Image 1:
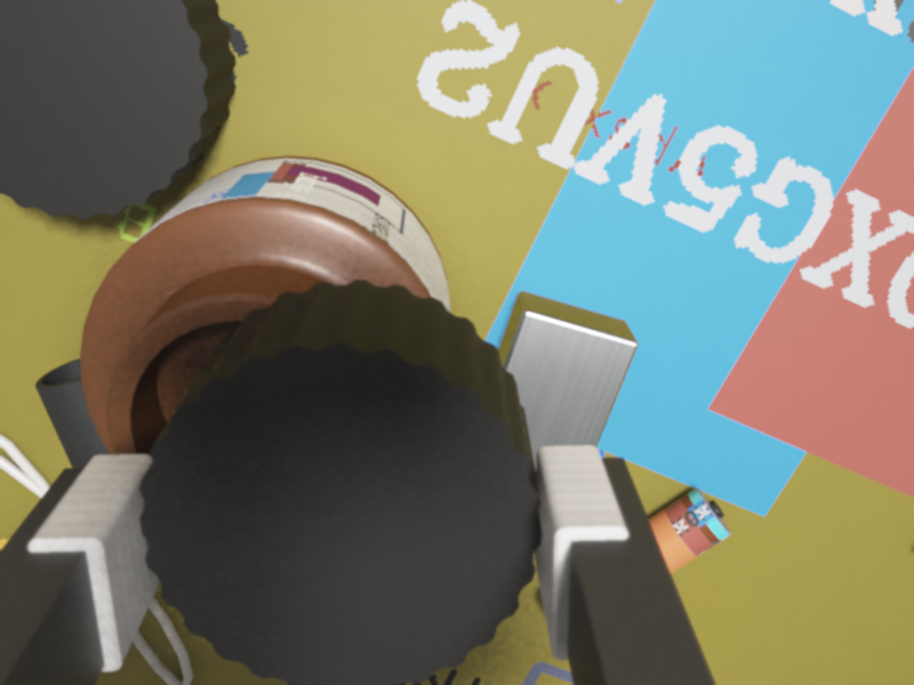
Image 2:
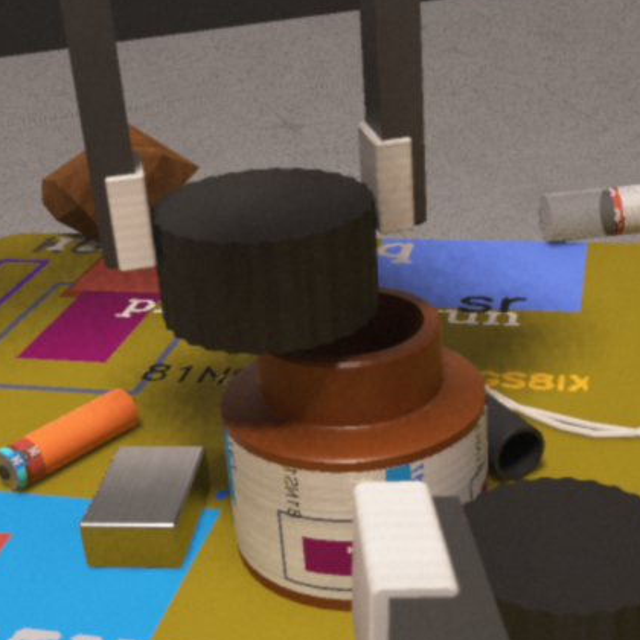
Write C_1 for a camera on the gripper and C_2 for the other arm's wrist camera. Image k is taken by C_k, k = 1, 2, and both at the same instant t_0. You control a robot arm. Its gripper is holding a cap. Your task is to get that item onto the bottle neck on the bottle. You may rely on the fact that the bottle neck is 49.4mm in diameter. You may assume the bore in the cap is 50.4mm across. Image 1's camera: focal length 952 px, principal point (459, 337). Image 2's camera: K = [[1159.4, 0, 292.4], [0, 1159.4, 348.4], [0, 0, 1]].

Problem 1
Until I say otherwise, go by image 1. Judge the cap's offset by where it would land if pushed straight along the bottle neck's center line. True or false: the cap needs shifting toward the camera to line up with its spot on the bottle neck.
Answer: False

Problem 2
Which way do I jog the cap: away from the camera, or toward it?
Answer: away

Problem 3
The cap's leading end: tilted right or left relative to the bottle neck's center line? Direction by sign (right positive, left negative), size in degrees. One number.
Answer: 1

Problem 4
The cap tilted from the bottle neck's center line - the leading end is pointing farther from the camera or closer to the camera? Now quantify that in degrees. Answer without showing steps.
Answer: 0°
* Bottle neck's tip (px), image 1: (248, 430)
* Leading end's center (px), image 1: (359, 440)
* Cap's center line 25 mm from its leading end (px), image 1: (343, 520)
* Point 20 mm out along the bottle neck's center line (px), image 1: (224, 487)
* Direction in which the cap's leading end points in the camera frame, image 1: [-0.01, -0.35, 0.94]
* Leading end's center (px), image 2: (270, 306)
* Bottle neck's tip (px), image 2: (347, 321)
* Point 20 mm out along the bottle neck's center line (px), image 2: (342, 250)
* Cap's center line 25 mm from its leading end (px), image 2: (263, 214)
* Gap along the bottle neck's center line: 8.5 mm
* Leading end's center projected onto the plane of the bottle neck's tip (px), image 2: (273, 335)
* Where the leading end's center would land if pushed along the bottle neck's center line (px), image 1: (362, 418)
